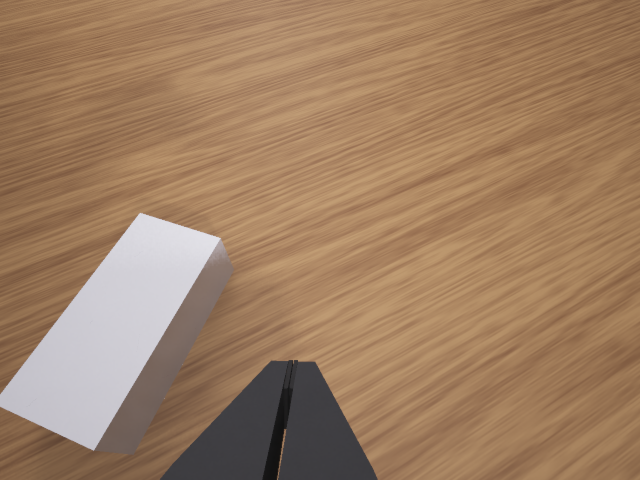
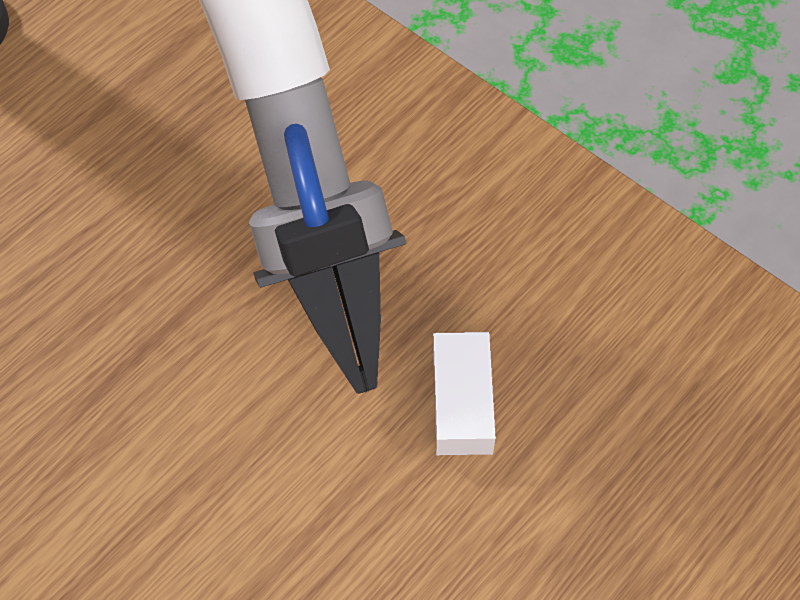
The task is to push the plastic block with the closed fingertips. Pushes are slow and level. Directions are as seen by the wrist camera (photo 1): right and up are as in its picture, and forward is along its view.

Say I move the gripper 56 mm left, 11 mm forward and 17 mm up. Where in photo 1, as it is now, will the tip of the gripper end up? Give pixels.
(136, 319)

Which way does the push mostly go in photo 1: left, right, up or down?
left

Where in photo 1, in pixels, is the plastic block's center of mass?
(137, 323)

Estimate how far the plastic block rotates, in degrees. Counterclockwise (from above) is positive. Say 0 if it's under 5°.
0

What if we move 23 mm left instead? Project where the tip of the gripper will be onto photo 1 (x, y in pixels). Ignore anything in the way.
(220, 378)

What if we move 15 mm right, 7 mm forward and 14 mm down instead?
(339, 412)

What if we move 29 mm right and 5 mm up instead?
(383, 363)

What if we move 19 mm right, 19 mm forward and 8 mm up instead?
(349, 338)
